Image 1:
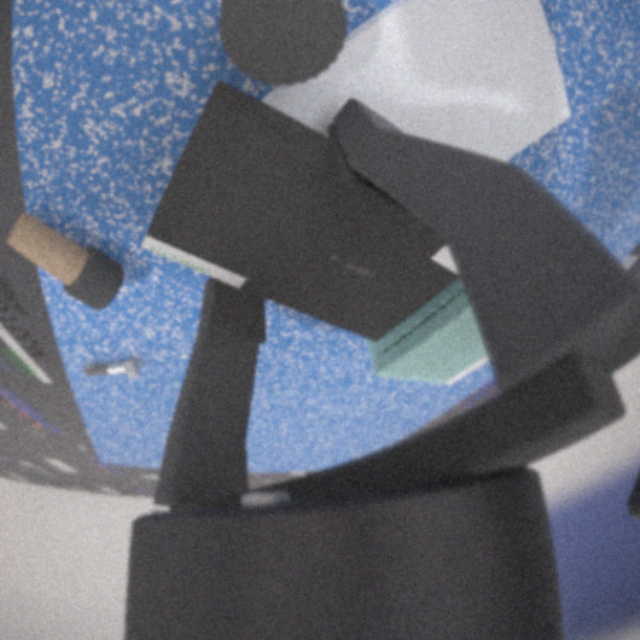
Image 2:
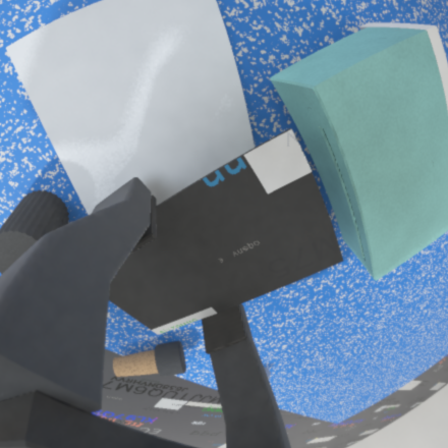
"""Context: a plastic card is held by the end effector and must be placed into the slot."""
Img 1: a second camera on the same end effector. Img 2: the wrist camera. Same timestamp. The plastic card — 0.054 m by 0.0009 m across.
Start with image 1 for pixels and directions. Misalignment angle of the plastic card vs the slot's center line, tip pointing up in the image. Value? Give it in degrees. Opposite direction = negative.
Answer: -6

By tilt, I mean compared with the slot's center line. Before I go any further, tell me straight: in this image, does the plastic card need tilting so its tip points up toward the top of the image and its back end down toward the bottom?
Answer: Yes

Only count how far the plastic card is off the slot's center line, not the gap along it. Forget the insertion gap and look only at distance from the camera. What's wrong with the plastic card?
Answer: Too close to the camera.

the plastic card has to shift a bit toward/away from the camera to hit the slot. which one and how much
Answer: away, 4 mm

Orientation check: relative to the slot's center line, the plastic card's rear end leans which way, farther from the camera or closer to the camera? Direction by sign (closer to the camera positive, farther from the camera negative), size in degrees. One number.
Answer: -6

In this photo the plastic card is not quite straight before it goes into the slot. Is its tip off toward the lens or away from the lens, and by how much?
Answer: Toward the lens, 6°

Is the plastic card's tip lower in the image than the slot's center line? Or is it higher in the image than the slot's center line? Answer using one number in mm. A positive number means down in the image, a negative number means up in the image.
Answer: -4

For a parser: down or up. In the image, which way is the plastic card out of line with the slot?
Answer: up

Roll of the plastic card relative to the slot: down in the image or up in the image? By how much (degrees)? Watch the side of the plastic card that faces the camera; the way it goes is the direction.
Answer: down, 2°
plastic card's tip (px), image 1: (431, 299)
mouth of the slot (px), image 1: (434, 312)
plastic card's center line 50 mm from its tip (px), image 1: (299, 235)
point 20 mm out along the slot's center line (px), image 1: (395, 300)
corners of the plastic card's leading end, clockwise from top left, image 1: (378, 338), (490, 248), (491, 250), (379, 340)
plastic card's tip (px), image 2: (325, 205)
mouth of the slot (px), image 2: (349, 204)
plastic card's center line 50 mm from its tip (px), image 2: (189, 270)
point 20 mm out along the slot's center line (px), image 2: (299, 235)
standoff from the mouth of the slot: 8 mm
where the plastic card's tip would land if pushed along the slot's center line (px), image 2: (346, 192)
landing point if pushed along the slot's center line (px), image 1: (446, 304)

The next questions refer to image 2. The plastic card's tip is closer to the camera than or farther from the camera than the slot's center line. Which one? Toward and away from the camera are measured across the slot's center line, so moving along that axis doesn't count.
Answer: closer
